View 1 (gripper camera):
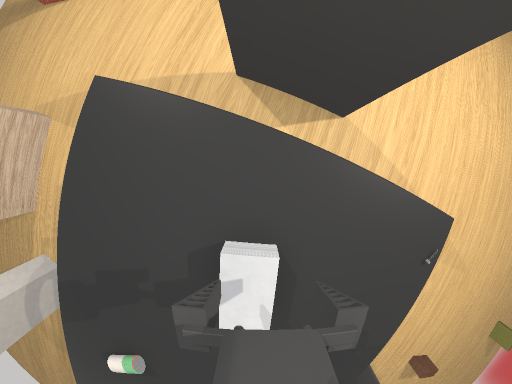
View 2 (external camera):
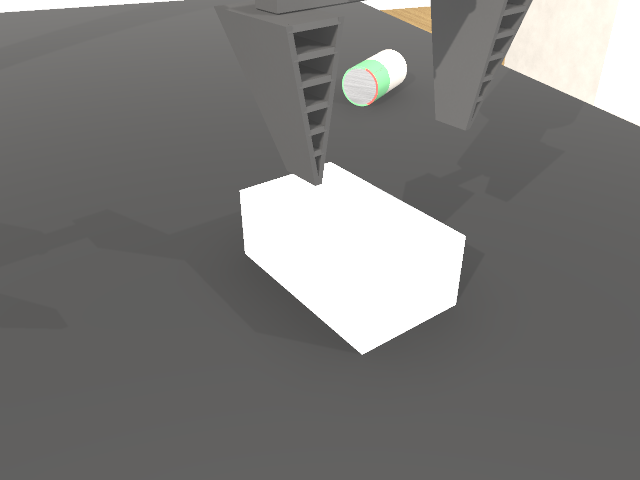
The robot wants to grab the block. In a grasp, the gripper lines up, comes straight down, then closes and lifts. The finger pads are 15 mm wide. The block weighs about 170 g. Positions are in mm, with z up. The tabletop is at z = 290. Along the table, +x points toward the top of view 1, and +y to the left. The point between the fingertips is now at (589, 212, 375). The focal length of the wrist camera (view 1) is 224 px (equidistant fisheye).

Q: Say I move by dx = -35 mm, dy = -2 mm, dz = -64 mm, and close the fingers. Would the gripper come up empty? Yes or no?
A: Yes
